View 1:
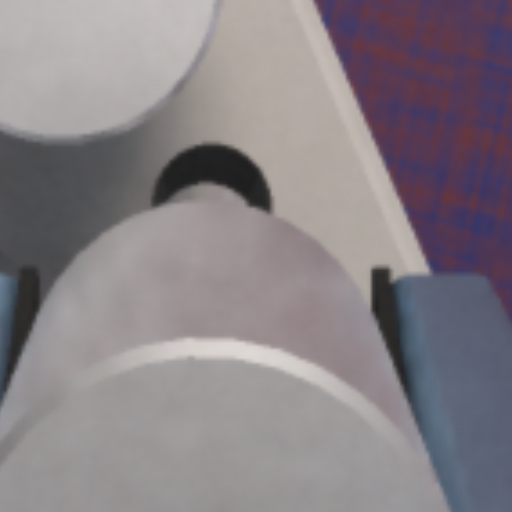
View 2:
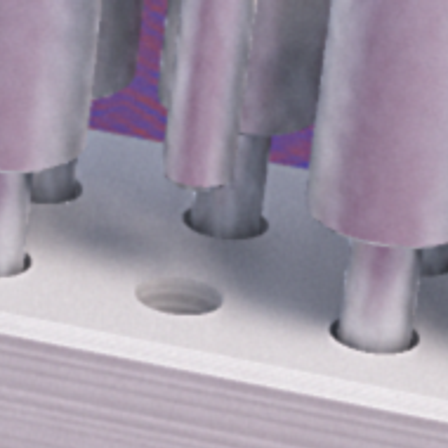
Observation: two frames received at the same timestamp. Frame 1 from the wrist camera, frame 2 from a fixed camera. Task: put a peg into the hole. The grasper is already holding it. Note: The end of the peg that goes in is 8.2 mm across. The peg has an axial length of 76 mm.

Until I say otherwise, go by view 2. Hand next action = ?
It's lined up and straight, so slide it straight in.
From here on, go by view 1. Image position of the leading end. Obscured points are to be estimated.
[206, 238]
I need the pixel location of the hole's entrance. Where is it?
[211, 207]
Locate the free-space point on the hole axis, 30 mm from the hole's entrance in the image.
[213, 284]
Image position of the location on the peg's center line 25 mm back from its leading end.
[205, 313]
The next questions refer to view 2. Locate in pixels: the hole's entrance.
[178, 296]
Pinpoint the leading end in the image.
[196, 181]
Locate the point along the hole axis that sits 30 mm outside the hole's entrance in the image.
[209, 51]
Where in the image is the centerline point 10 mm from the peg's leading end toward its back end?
[206, 98]
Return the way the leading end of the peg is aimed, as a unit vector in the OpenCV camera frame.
[-0.04, 0.87, 0.50]
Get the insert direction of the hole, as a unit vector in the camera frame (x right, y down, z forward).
[-0.04, 0.87, 0.50]
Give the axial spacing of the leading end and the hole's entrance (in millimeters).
14.2
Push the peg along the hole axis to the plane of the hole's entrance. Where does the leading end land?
[182, 295]
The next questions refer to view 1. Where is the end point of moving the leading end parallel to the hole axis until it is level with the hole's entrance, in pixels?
[206, 206]
